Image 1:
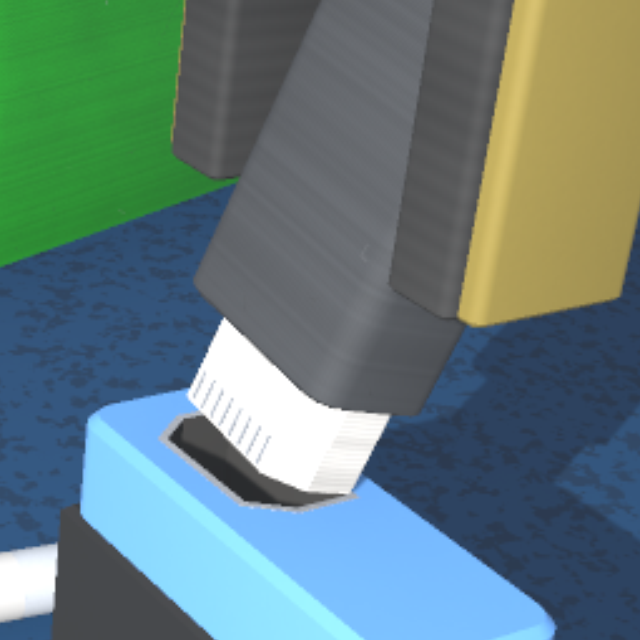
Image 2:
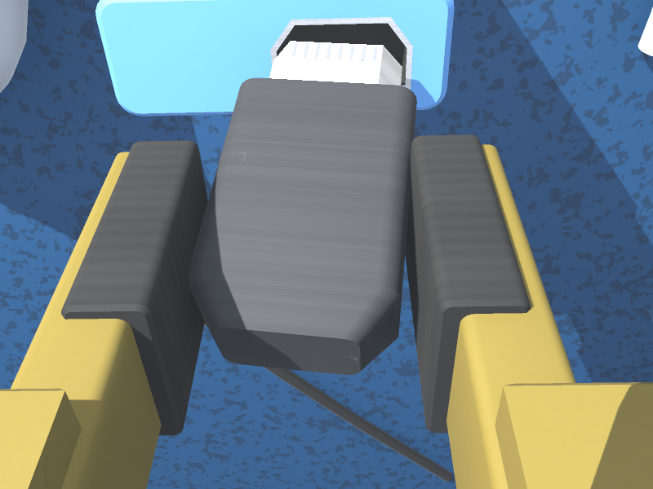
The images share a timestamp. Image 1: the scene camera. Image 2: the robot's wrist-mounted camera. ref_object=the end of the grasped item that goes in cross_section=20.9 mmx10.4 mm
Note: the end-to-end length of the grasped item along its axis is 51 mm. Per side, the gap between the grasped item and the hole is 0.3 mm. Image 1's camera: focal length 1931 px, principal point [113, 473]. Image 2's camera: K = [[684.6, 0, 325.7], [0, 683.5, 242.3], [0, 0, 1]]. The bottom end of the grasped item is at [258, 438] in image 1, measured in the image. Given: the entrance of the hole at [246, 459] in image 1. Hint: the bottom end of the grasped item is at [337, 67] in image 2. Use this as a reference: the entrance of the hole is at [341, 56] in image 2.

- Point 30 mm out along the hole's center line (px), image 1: [280, 196]
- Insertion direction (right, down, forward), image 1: [-0.08, 0.87, 0.48]
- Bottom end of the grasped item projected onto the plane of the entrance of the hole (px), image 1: [255, 461]

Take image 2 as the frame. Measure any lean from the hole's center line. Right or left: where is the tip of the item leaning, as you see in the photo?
right

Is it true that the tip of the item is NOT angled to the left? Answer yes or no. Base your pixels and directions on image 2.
yes
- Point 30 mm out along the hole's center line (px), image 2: [343, 154]
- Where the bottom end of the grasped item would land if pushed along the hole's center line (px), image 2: [337, 60]
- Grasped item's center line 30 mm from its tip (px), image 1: [381, 187]
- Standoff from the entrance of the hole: 3 mm
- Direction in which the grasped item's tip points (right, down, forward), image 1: [-0.38, 0.83, 0.41]

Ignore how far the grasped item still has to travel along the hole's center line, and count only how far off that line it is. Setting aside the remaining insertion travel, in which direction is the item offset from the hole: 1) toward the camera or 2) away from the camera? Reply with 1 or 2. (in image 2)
2

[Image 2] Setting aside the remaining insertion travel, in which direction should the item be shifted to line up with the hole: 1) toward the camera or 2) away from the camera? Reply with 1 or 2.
1

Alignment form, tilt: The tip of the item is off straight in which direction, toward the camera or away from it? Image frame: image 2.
The tip is off straight by 17° toward the camera.

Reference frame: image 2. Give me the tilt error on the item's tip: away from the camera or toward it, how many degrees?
Toward the camera, 17°
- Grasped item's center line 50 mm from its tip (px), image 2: [289, 347]

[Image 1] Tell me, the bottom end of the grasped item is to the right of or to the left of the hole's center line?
Right

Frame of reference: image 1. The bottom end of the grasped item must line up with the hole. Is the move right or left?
Left
